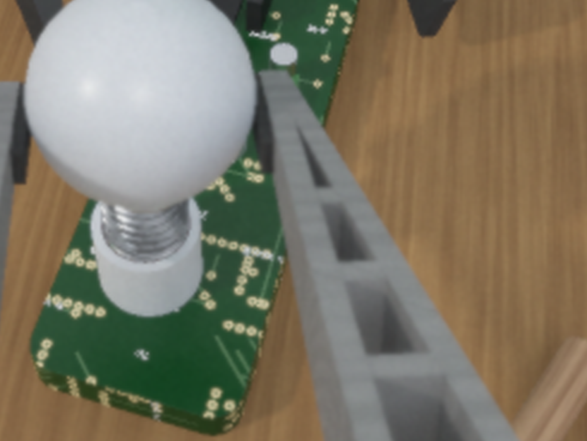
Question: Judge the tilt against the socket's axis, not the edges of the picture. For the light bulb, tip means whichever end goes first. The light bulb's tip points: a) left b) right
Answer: a
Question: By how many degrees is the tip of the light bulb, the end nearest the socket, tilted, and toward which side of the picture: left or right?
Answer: 2° to the left
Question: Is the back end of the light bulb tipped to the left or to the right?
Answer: right
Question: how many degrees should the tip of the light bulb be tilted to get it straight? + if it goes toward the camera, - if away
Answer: -3°
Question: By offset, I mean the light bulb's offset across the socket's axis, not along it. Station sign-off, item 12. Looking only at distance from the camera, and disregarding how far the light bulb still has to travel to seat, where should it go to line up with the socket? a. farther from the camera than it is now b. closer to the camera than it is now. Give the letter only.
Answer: a
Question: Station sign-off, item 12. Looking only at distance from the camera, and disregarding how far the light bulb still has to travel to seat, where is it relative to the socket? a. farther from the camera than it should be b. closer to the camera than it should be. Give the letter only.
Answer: b
